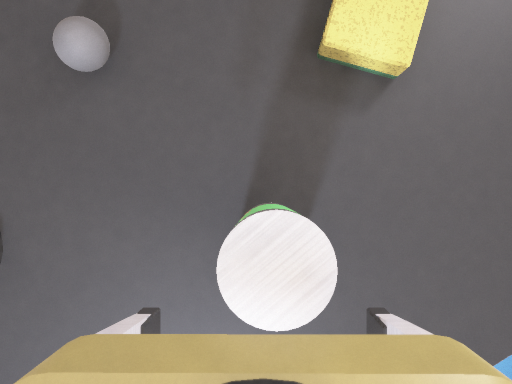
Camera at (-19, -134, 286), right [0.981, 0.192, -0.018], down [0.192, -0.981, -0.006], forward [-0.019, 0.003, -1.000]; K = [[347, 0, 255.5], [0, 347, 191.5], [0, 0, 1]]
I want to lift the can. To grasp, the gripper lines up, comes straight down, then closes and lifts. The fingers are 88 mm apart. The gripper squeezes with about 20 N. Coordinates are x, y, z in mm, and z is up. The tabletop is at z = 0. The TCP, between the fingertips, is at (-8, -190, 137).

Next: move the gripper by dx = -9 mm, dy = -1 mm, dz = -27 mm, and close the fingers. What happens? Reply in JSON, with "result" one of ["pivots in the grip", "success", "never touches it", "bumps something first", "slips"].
{"result": "slips"}
